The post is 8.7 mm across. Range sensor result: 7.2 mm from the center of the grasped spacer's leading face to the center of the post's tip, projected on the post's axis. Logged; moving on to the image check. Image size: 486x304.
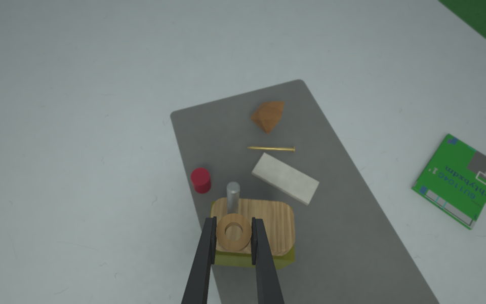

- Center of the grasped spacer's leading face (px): [234, 234]
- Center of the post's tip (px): [233, 186]
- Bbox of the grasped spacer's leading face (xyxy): [216, 217, 251, 252]
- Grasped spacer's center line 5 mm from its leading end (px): [233, 232]
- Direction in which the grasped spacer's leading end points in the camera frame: [0.01, 0.47, 0.88]
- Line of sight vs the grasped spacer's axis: 10°
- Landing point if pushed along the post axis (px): [233, 237]
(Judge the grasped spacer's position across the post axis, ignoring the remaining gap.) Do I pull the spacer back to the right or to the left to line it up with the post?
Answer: left
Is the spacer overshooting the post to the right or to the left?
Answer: right
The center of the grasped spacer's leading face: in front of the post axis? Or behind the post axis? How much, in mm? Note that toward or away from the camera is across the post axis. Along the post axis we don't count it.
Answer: 33.5 mm in front
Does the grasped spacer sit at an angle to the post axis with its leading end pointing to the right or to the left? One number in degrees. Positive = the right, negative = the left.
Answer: 2
